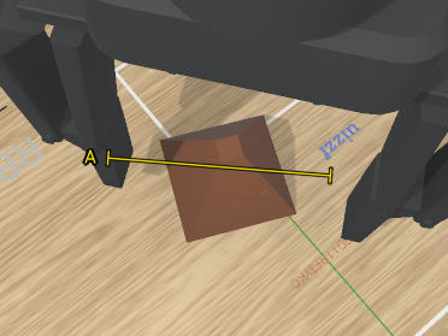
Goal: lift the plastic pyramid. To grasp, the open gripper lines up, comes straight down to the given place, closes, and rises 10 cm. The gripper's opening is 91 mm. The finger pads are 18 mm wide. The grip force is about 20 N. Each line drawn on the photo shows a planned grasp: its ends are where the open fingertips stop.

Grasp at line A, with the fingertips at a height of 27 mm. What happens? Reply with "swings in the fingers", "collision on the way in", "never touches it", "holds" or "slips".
slips
